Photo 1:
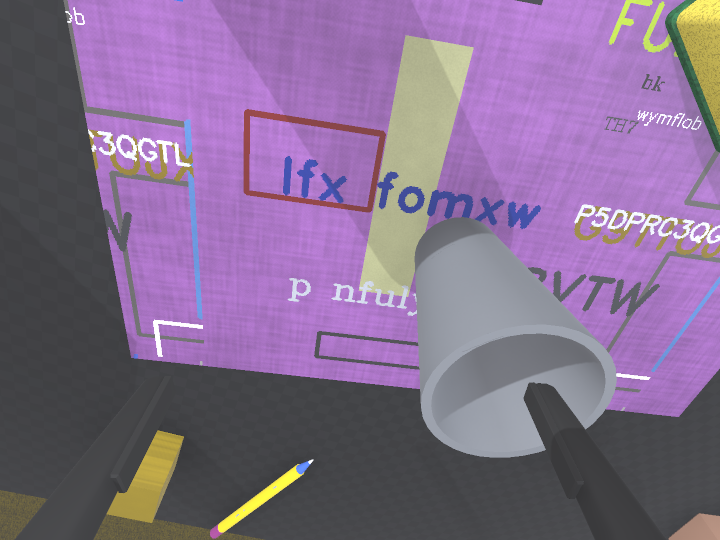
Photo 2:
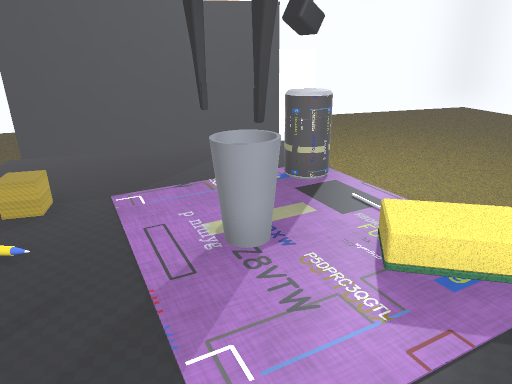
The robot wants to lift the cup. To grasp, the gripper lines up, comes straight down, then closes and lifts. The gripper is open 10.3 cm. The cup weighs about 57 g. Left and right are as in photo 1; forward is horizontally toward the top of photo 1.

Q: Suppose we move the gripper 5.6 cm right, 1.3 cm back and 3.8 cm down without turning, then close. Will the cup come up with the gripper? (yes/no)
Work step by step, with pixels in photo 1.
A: Open fingertips: [364, 332] and [625, 338]
Their height above the table: 7.3 cm
Way in: clear.
The fingers overlap it by 2.8 cm from their tips.
Width at the pads: 6.3 cm
Once gripped, the pads press on it about 10° from head-on.
Weight: about 57 g
Center of mass: [478, 308], 0.5 cm horizontally from the middle of where it's gripped
The pads can hold that.
Answer: yes

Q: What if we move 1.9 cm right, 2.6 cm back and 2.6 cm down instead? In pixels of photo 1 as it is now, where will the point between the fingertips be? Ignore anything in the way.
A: [402, 381]

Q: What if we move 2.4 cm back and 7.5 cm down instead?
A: [354, 302]
